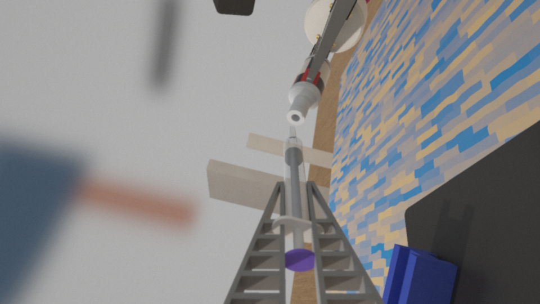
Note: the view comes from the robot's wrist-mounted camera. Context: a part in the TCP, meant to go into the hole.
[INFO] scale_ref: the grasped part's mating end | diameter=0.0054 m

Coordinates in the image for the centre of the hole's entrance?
(295, 117)
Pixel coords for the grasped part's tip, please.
(292, 128)
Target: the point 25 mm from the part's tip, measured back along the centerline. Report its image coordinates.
(293, 150)
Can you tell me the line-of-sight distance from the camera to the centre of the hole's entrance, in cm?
19.6 cm
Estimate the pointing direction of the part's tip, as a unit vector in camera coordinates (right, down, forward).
[0.03, -0.60, 0.80]
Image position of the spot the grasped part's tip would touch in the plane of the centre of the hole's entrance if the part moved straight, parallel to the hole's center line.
(295, 121)
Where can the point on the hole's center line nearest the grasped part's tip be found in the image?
(292, 125)
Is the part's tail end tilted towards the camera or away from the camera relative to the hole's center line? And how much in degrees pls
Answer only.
15° towards
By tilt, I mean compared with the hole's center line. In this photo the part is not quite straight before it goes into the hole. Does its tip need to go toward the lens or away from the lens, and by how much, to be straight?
Toward the lens, 15°
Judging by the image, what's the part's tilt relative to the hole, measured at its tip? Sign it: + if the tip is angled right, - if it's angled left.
-13°
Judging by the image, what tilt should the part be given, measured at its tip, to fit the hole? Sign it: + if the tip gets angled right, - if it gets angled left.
13°
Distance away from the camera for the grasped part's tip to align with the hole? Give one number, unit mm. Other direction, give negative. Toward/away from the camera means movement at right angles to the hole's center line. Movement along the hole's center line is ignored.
-2.8
